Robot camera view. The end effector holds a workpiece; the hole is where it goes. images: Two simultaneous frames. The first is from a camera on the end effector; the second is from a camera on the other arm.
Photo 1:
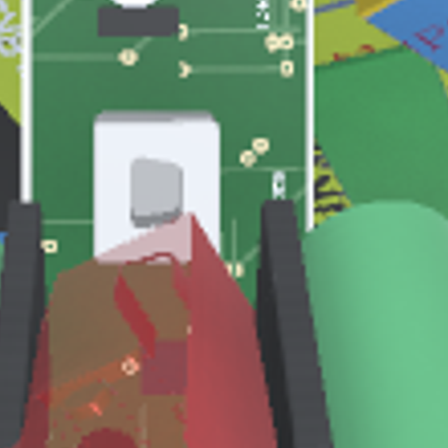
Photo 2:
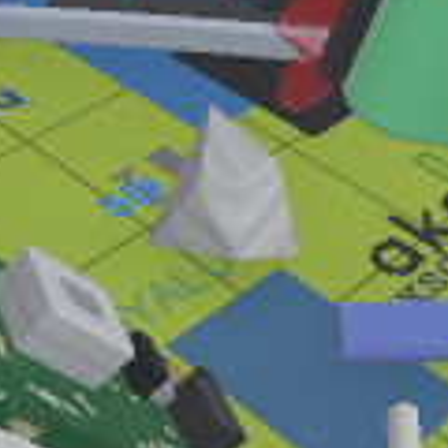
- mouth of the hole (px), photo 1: (156, 193)
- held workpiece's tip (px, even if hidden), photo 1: (164, 275)
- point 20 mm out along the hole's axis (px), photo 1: (160, 233)
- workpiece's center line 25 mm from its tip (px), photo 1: (151, 415)
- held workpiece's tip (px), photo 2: (287, 106)
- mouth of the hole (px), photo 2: (83, 298)
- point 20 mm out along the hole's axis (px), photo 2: (195, 192)
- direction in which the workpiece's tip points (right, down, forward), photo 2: [-0.60, 0.74, 0.29]
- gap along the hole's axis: 35.7 mm
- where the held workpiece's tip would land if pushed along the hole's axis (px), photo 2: (83, 298)
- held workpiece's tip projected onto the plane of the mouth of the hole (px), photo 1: (156, 193)

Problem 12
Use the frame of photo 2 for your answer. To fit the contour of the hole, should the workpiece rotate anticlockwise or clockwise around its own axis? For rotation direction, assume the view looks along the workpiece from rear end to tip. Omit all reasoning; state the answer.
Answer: clockwise

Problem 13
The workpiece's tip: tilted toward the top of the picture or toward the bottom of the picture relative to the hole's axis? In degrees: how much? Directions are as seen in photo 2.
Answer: down, 8°

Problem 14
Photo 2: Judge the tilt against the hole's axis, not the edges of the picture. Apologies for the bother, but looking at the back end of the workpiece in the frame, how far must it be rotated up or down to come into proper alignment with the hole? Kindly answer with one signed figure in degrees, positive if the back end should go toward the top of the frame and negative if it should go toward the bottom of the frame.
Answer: -8°

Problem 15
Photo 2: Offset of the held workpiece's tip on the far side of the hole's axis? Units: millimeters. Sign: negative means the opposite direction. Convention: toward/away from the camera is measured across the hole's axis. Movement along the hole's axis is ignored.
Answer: 0.0

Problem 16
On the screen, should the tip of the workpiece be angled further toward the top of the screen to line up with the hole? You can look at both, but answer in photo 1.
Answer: No

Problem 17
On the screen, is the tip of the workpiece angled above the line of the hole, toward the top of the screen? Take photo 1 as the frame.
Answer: Yes
